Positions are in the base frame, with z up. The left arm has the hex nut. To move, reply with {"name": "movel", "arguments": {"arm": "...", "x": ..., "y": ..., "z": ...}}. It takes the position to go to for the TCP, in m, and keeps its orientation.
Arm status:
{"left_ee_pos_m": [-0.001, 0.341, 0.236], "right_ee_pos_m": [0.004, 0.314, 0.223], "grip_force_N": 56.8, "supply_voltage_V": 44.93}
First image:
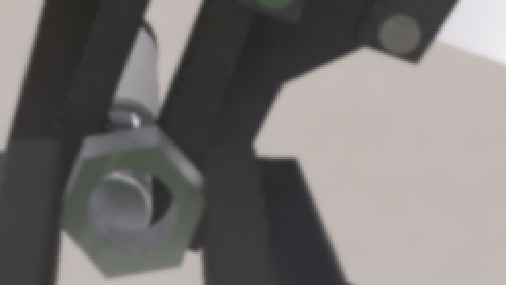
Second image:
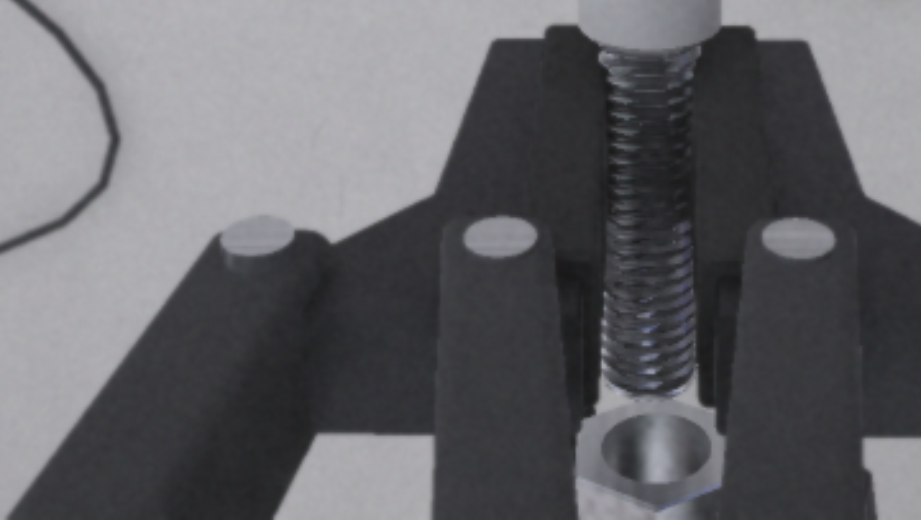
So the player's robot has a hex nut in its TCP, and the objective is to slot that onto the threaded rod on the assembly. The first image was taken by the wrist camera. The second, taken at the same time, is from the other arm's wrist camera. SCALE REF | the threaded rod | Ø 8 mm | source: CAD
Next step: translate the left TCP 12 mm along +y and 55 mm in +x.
{"name": "movel", "arguments": {"arm": "left", "x": 0.054, "y": 0.353, "z": 0.236}}
